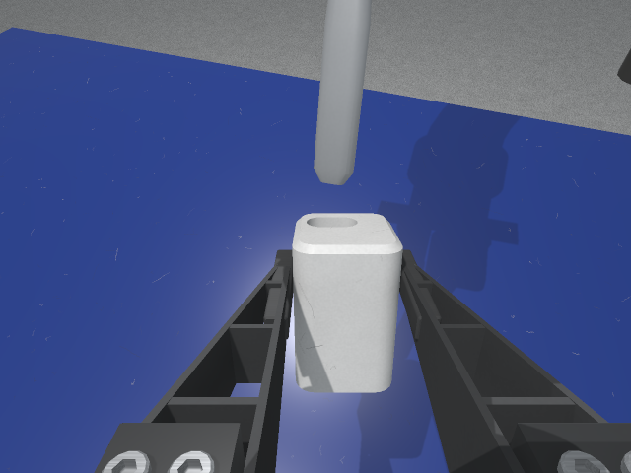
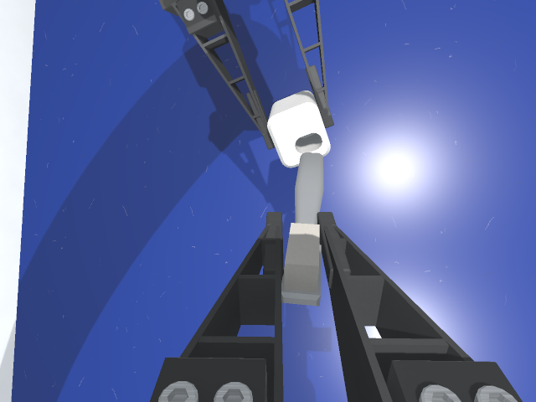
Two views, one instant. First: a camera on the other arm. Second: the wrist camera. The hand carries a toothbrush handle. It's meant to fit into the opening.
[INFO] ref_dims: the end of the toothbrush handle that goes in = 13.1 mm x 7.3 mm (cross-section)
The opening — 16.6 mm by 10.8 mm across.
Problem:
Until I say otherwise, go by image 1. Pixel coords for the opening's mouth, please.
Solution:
(331, 221)

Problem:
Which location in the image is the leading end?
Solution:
(332, 182)

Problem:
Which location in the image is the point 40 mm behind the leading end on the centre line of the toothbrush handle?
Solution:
(345, 45)

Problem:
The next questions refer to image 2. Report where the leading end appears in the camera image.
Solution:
(311, 156)

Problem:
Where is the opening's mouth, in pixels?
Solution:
(308, 143)

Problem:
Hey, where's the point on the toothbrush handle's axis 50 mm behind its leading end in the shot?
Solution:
(308, 194)

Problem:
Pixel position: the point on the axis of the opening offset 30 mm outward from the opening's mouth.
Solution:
(311, 159)

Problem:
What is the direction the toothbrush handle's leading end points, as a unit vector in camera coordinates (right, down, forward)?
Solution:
[0.14, -0.48, 0.87]

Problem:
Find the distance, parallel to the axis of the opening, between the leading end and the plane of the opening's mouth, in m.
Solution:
0.0120 m

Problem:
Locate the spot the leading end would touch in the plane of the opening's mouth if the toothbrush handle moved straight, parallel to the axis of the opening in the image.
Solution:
(310, 150)

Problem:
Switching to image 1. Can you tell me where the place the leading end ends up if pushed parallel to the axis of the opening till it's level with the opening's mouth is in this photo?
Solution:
(331, 217)

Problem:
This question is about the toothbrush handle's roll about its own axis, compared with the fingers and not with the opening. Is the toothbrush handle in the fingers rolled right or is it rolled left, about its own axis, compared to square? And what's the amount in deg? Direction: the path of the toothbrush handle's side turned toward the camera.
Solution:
0°

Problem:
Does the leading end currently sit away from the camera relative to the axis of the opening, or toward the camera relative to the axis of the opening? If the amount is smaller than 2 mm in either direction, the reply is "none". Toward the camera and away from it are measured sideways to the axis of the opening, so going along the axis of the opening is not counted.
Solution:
Away

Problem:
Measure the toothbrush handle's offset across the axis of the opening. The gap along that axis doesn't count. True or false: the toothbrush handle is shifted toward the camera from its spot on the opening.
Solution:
False

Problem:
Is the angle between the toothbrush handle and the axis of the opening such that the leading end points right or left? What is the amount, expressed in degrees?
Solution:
Left, 5°

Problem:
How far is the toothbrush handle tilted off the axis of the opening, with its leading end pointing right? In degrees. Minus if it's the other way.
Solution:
-5

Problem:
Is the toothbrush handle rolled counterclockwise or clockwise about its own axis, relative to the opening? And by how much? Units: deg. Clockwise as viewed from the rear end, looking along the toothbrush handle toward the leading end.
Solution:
Clockwise, 22°

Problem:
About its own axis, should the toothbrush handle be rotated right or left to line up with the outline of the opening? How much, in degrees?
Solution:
Right, 22°
